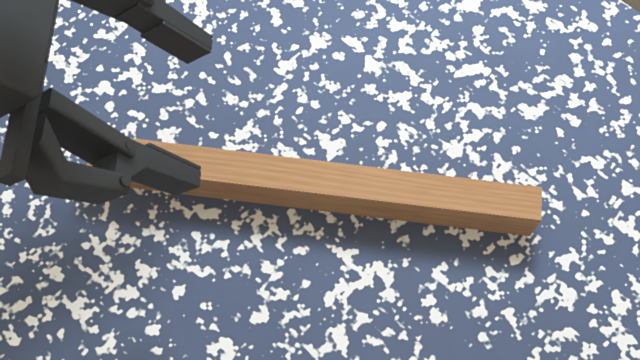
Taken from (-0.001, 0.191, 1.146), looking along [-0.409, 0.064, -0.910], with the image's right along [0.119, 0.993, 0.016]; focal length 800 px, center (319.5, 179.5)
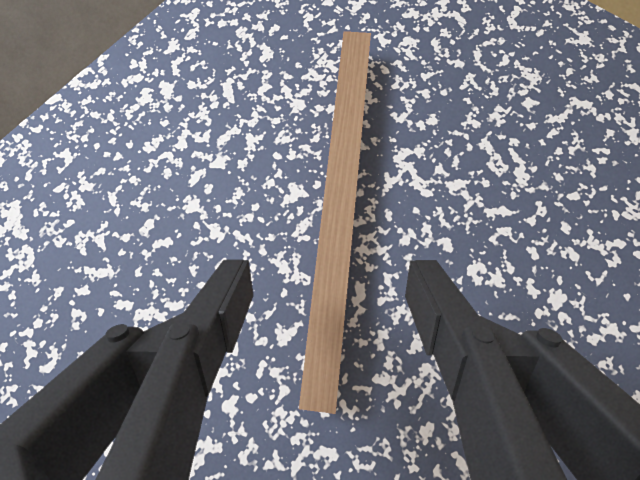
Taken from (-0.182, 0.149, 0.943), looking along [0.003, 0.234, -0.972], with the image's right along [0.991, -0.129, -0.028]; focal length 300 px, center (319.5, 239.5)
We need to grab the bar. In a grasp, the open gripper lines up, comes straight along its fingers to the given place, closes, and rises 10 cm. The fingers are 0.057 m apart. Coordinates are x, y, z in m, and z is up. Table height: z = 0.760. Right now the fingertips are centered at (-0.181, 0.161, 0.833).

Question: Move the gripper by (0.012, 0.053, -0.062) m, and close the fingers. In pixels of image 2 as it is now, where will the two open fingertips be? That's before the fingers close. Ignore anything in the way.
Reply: (289, 201) and (383, 200)

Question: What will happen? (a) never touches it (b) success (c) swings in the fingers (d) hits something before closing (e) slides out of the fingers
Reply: b

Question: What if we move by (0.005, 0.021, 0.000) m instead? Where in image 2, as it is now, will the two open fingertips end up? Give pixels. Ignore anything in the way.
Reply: (260, 221) and (409, 220)

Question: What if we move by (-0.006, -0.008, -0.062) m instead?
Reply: (269, 305) and (371, 306)

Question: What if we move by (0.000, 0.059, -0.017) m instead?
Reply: (251, 156) and (372, 155)

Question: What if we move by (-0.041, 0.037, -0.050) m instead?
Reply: (195, 231) and (297, 231)

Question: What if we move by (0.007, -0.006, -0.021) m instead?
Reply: (280, 295) and (413, 296)

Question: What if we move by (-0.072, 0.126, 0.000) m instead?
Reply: (78, 30) and (198, 27)

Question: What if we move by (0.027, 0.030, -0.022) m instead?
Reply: (315, 212) and (439, 212)

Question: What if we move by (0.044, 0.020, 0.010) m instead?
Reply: (364, 200) and (529, 200)
